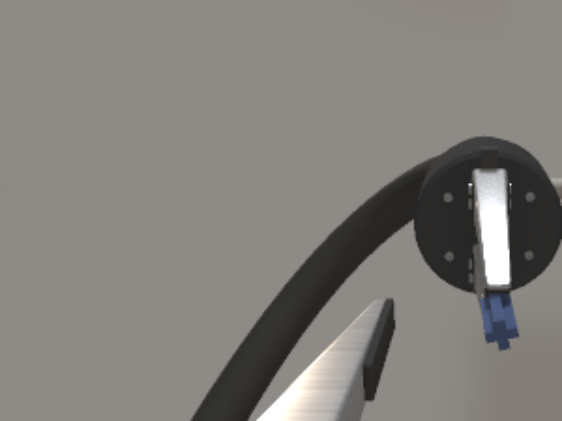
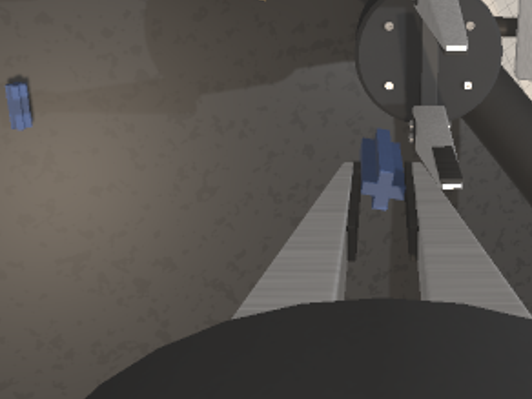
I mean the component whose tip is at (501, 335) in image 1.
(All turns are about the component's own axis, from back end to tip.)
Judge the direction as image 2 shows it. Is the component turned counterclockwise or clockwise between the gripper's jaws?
Clockwise
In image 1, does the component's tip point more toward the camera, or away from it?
Toward
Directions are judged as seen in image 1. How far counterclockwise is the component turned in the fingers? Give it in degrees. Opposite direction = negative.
10.7
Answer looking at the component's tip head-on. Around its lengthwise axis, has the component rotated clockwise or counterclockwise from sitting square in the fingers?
Counterclockwise
